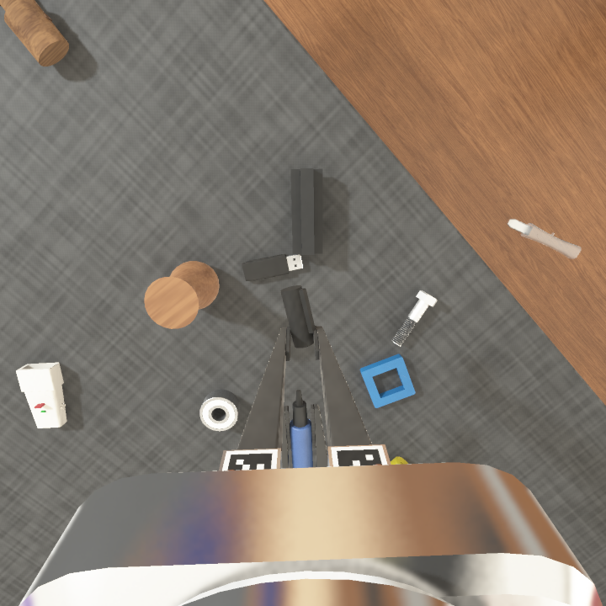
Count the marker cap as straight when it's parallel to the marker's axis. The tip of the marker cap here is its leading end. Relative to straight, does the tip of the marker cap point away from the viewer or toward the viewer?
toward
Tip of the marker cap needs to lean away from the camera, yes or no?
Yes
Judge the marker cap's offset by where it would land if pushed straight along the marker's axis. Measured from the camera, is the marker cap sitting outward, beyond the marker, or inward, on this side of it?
Inward
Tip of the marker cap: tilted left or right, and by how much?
Right by 11°
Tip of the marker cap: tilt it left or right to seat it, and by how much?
Left by 11°
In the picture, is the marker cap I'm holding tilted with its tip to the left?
No
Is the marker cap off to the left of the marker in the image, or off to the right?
It's off to the right.
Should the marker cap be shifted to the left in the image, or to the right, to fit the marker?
It should be shifted to the left.
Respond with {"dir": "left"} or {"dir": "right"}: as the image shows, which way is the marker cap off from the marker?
{"dir": "right"}
